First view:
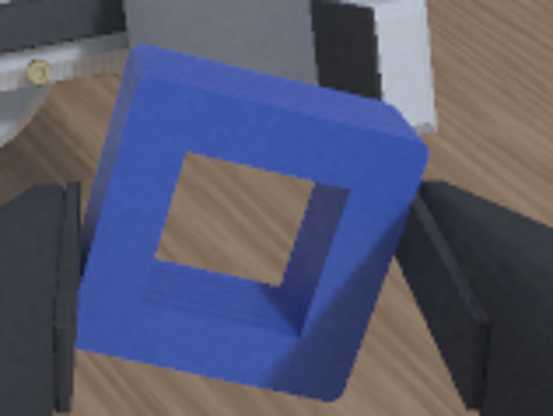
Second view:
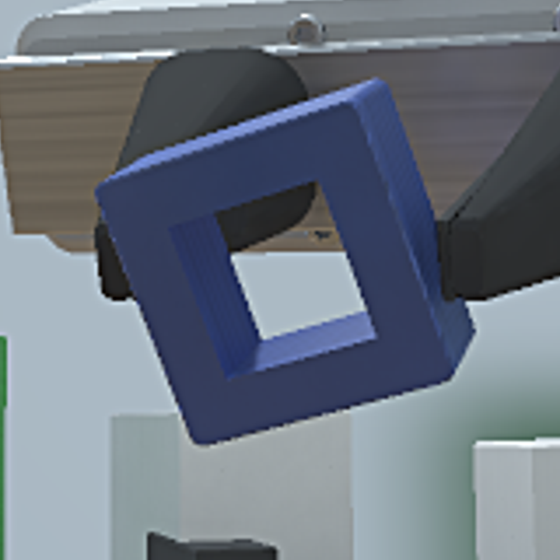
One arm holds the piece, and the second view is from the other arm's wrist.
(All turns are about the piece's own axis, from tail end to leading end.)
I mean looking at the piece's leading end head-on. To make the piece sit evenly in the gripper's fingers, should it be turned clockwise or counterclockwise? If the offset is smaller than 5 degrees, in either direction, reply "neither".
clockwise
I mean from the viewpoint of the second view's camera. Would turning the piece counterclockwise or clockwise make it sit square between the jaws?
clockwise
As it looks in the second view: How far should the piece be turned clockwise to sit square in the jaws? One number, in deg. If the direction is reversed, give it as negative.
+15.3
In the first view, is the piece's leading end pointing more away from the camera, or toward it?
away
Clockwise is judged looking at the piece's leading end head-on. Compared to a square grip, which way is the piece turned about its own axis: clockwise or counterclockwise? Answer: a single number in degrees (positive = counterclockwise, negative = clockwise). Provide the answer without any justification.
+15.3
